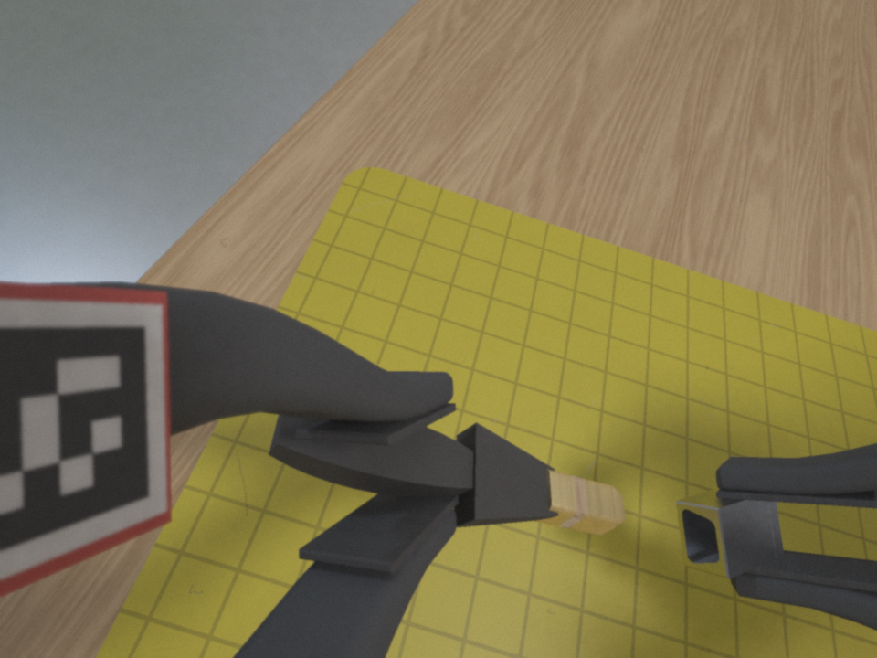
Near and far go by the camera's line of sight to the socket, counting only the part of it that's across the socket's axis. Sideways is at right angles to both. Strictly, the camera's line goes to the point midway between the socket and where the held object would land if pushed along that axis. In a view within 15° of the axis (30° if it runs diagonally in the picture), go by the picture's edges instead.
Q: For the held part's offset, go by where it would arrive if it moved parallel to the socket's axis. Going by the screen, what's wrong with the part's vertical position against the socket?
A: It's high

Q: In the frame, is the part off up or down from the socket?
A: up

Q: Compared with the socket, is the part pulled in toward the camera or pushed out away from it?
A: Pushed out

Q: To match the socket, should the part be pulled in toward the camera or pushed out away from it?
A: Pulled in

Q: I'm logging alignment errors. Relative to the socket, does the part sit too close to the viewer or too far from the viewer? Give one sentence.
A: It sits too far from the viewer.

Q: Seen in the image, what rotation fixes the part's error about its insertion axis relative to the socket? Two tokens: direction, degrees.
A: clockwise 21

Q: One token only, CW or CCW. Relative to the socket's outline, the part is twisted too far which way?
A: CCW

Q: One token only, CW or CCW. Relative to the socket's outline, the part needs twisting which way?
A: CW

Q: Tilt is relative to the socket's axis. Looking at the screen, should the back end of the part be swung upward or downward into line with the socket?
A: downward
